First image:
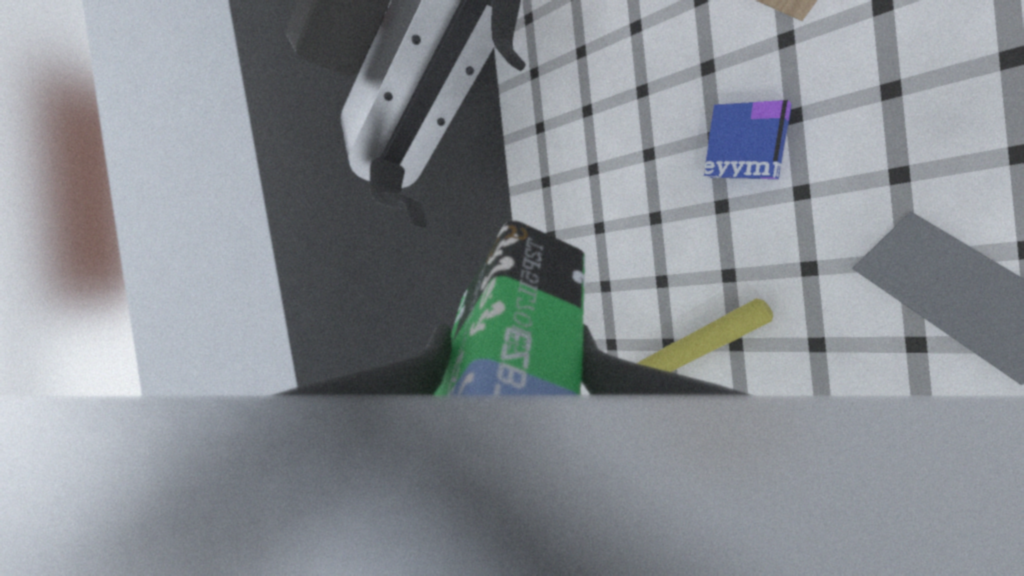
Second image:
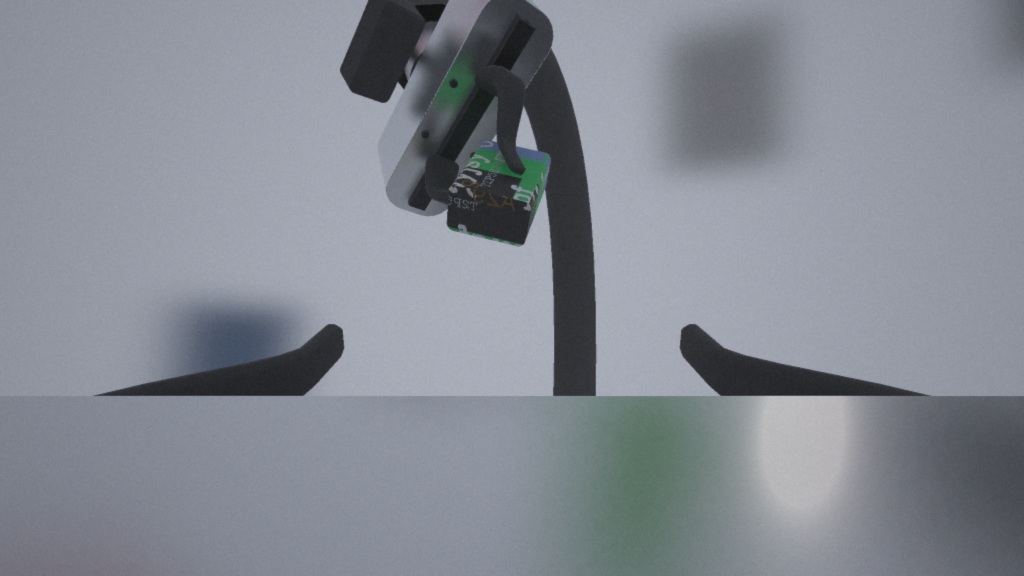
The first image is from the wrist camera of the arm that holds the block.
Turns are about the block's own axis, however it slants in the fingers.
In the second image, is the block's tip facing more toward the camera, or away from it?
Toward
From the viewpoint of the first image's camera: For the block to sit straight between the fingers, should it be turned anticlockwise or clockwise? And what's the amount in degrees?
25° anticlockwise
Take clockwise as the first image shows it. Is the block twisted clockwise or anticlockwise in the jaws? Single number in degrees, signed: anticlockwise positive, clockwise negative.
-25
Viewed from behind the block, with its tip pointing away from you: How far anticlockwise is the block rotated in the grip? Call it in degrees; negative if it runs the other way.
-25
